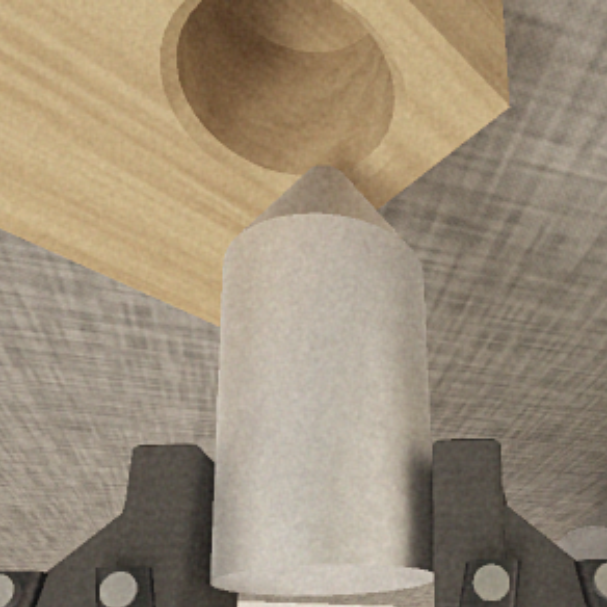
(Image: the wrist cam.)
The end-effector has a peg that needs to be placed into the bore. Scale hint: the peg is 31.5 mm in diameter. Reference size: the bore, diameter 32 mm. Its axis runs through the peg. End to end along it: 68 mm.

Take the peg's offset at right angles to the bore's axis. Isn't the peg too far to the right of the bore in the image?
Yes

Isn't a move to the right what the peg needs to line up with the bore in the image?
No

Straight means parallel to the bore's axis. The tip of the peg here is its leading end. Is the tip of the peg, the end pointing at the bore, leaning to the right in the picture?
No

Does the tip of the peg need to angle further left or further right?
Further right

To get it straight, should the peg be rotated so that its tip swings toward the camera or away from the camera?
Away from the camera

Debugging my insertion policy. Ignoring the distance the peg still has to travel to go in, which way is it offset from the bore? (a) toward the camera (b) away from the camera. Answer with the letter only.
b

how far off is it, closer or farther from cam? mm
farther, 11.6 mm

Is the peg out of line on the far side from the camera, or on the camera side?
On the far side from the camera, 11.6 mm.
